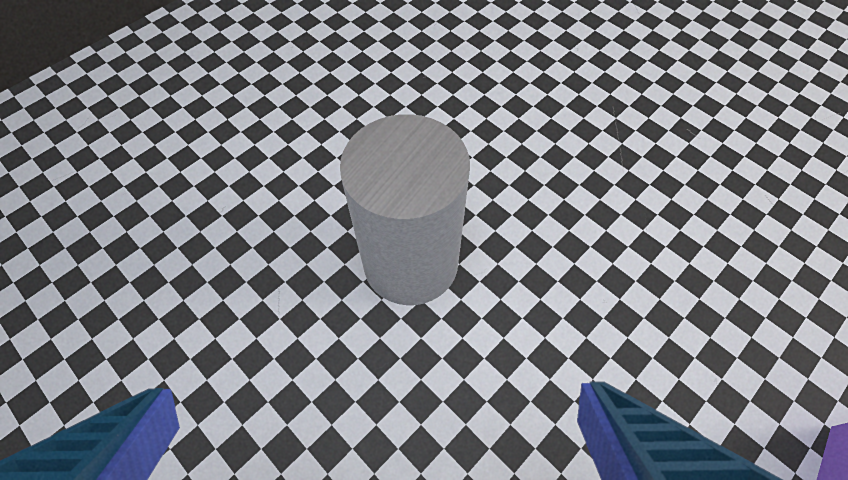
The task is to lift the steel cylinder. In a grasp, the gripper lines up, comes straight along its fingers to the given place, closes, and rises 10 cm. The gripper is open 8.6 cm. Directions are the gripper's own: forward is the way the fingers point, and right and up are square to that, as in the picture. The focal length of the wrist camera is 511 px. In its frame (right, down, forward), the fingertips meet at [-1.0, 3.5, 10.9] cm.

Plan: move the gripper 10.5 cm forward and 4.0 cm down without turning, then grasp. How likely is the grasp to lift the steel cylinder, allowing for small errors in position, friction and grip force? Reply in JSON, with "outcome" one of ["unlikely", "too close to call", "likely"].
{"outcome": "unlikely"}

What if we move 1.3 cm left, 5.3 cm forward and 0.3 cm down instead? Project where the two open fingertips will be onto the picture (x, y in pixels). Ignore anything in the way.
[212, 304] and [487, 300]

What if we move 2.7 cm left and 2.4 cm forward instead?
[113, 347] and [447, 342]

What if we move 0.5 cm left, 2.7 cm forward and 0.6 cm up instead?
[196, 320] and [529, 315]
